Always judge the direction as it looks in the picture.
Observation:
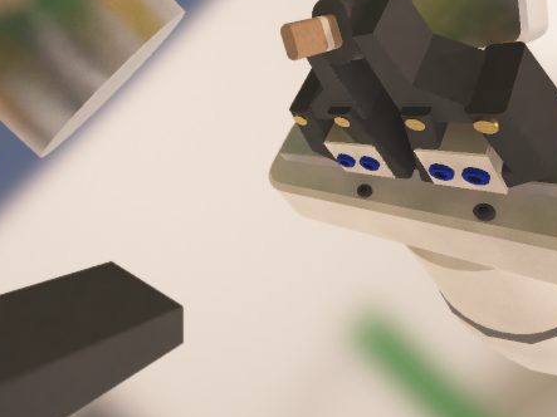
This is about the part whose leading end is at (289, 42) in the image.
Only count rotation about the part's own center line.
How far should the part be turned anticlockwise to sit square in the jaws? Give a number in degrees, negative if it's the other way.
-9
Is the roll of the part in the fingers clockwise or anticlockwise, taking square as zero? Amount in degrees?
Anticlockwise, 9°
